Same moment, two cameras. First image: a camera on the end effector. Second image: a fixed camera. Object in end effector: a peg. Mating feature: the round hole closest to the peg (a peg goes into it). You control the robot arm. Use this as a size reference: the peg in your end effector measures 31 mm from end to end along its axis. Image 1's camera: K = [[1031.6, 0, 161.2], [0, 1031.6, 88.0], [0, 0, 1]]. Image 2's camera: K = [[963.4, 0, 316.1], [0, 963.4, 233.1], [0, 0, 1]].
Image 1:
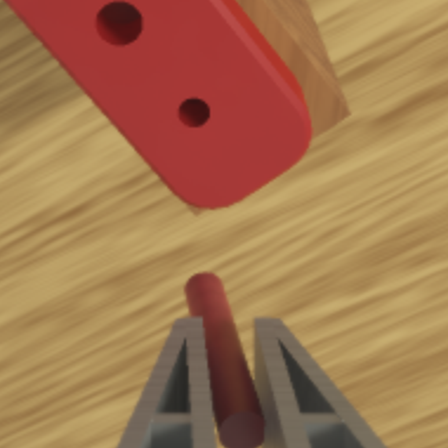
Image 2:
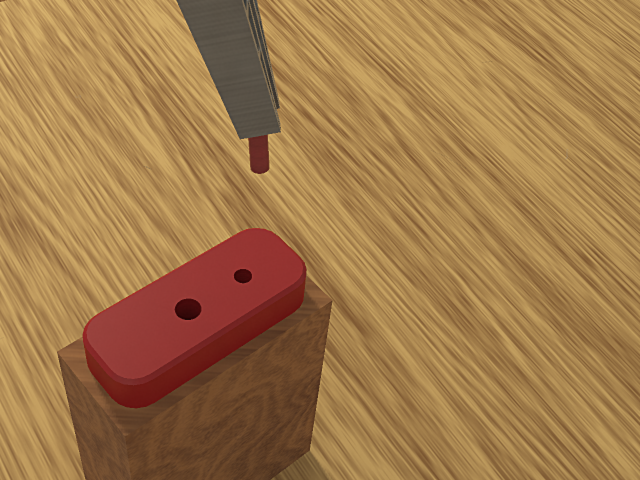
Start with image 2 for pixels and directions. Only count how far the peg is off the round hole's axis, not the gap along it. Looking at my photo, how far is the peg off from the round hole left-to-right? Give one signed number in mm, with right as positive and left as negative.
+4 mm

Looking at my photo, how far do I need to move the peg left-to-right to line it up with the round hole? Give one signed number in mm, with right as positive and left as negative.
-4 mm

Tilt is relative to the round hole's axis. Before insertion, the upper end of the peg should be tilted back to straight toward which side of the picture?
Right

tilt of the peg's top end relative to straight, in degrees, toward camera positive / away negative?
-6°
